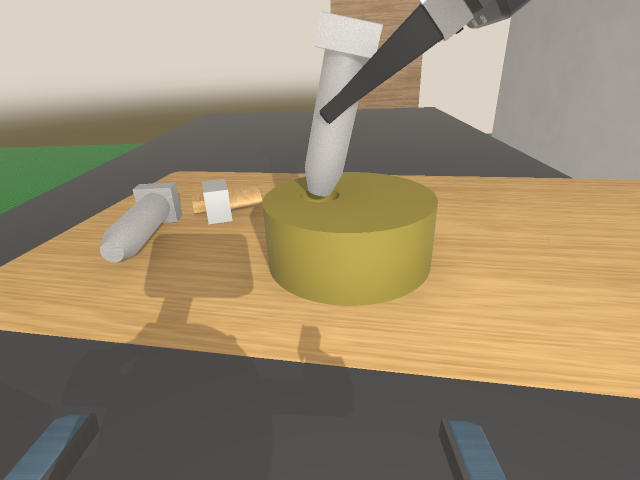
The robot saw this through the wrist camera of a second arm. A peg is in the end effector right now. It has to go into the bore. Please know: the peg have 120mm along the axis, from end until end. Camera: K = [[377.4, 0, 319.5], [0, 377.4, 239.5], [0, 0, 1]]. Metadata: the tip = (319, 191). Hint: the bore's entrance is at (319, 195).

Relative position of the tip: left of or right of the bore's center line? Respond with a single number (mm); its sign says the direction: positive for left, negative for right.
0
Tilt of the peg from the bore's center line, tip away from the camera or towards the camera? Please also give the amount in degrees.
4° away
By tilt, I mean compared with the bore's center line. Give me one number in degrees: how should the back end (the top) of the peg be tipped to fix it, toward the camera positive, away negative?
-4°
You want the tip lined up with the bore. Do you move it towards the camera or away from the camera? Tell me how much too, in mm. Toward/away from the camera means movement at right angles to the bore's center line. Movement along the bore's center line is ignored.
Unclear from this view: probably between 8 mm towards and 2 mm away. I'd look again from closer, or from another side.
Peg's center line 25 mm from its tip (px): (325, 161)
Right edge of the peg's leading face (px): (330, 193)
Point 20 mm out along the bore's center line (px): (319, 170)
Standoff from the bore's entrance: 2 mm
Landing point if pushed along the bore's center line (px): (319, 193)
